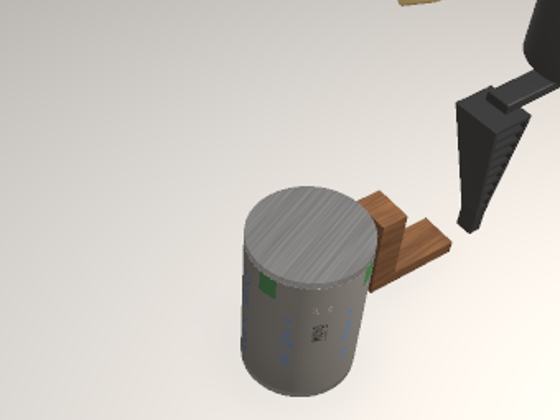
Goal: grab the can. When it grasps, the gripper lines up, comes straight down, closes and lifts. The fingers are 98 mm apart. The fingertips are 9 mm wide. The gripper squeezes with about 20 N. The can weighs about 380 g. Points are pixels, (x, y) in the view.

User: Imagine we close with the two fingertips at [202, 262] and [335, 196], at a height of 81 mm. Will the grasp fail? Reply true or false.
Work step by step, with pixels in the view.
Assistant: Way in: clear.
The fingers overlap it by 29 mm from their tips.
They meet a corner or a slope.
That's too steep for friction to hold.
Answer: true
